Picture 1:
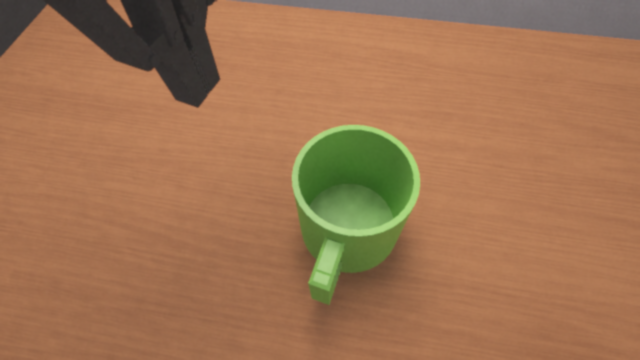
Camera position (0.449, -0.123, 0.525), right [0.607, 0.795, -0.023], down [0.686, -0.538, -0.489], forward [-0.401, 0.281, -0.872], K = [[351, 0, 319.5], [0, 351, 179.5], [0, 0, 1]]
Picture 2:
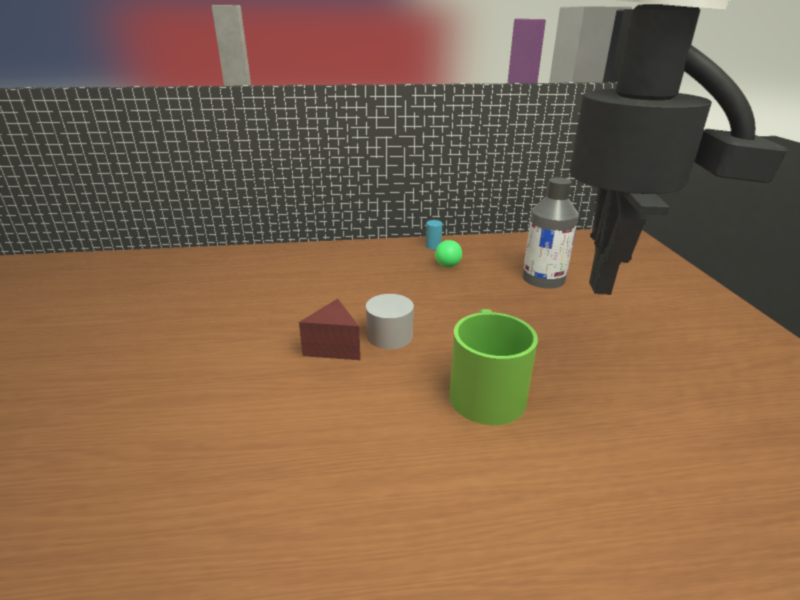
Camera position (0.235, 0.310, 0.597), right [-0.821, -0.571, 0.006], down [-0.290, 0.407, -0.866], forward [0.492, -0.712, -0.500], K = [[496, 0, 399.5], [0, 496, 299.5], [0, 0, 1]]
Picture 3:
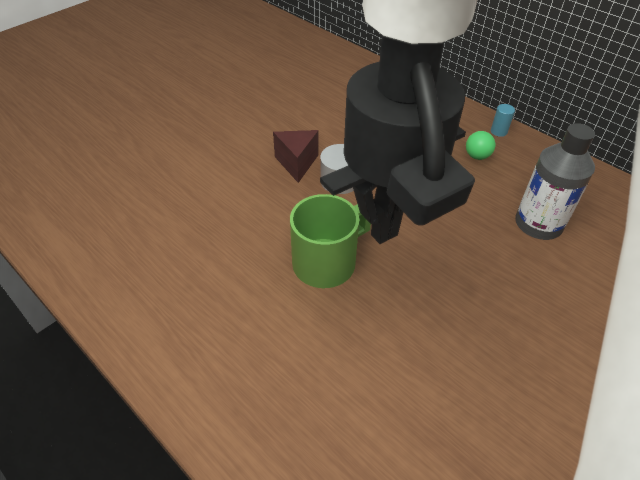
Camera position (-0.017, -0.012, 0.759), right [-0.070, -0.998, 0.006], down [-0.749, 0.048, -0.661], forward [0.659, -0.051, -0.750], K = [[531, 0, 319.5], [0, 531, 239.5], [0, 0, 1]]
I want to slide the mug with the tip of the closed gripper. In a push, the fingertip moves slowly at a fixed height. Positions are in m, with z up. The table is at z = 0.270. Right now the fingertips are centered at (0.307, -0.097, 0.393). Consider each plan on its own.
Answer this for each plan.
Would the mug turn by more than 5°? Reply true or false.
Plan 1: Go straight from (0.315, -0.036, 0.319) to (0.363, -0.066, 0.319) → true
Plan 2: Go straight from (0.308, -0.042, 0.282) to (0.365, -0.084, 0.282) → true
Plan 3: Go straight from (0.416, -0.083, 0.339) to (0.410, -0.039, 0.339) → true
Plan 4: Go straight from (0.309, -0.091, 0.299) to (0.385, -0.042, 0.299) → true
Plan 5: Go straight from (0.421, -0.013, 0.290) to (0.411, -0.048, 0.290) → true
